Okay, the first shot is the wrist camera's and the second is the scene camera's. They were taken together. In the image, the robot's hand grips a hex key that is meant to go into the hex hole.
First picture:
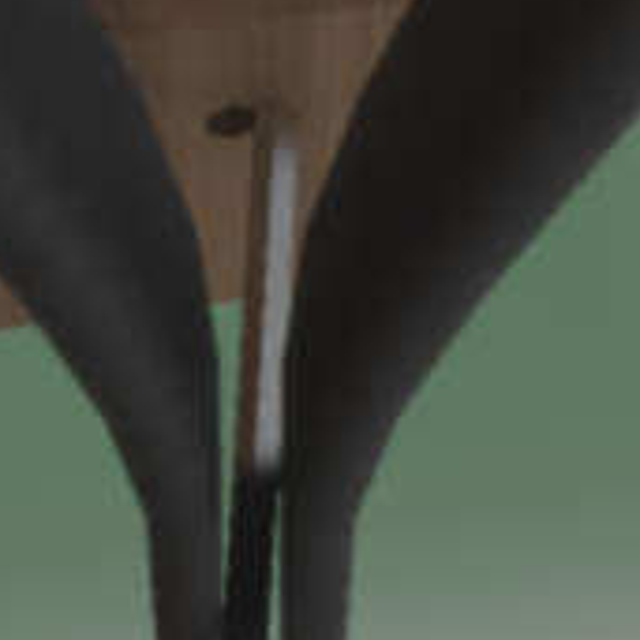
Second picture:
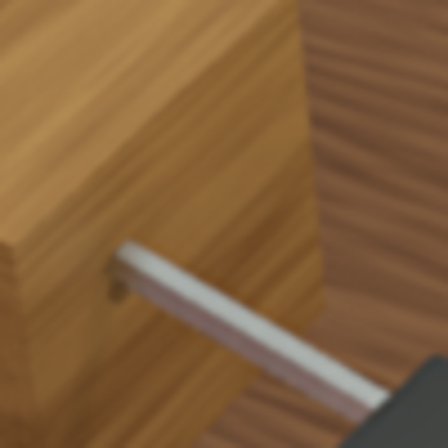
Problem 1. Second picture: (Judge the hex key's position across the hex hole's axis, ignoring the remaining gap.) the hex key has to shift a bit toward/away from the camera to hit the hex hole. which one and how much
away, 2 mm
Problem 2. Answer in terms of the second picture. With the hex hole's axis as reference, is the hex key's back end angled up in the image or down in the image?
Down
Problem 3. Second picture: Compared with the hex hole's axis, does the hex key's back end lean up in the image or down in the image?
Down
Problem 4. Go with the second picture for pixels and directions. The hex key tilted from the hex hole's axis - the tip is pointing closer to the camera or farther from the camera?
Closer
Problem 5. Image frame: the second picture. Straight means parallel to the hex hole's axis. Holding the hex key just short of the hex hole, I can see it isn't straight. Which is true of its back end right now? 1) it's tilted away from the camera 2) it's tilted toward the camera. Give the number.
1
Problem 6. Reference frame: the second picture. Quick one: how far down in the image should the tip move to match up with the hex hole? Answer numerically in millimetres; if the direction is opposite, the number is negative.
1
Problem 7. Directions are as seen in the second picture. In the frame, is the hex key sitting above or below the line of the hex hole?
Above
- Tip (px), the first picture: (276, 115)
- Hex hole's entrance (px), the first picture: (232, 121)
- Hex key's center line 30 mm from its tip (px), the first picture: (249, 577)
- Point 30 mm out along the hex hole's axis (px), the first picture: (307, 577)
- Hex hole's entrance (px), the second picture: (123, 280)
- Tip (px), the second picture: (118, 258)
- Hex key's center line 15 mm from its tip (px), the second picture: (303, 369)
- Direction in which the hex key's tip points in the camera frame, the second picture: [-0.83, -0.46, 0.31]
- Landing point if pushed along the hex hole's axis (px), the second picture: (113, 256)
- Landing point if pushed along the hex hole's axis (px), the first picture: (275, 110)
